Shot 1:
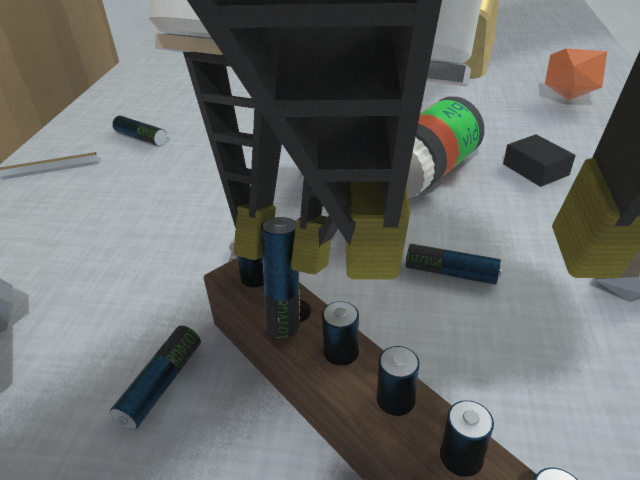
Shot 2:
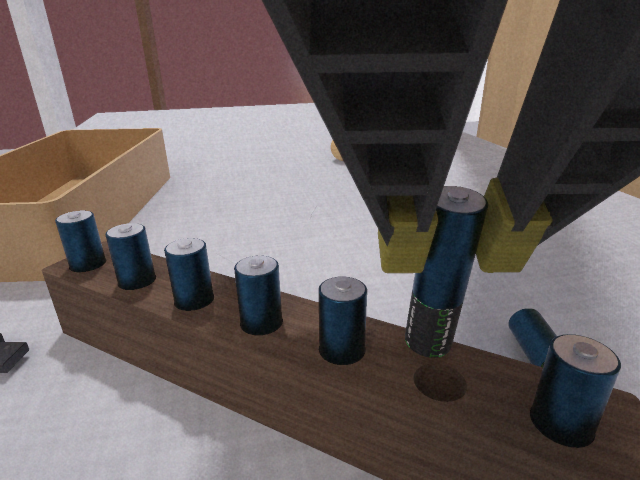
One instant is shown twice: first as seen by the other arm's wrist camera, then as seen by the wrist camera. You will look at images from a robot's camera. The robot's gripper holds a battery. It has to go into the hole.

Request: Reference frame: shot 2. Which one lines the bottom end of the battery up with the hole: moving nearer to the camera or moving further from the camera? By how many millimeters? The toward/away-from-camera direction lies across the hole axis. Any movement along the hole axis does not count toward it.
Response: nearer, 12.8 mm
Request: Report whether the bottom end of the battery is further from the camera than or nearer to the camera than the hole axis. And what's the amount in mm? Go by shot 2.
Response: further, 12.8 mm
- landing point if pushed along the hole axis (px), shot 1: [283, 333]
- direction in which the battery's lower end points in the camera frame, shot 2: [0.00, 0.82, 0.57]
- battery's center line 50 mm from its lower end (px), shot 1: [279, 225]
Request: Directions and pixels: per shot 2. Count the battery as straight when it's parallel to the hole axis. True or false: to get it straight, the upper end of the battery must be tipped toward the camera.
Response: False
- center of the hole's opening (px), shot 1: [295, 311]
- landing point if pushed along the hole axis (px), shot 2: [426, 349]
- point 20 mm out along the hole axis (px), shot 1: [291, 278]
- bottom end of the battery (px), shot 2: [428, 340]
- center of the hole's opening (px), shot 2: [439, 381]
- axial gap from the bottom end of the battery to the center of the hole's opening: 3.6 mm
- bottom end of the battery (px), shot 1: [282, 327]
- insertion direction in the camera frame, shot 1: [0.04, 0.78, 0.63]
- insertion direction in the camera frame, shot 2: [0.01, 0.90, 0.44]
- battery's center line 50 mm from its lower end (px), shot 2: [457, 198]
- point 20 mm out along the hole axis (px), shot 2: [448, 324]
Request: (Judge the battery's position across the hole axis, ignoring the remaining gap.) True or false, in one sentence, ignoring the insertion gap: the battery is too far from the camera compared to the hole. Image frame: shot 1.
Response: False, it is not too far from the camera.
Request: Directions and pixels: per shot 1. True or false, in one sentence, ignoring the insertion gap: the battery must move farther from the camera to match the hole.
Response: True, it must move farther from the camera.
